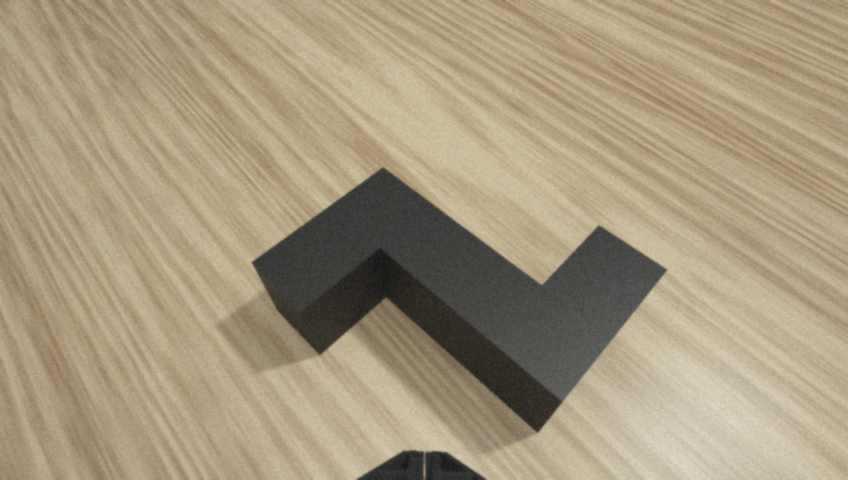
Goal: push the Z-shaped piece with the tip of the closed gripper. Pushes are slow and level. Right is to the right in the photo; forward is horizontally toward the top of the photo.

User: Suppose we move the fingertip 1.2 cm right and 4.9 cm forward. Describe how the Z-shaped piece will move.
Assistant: It slides, and turns counterclockwise by about 20° (seen from above).
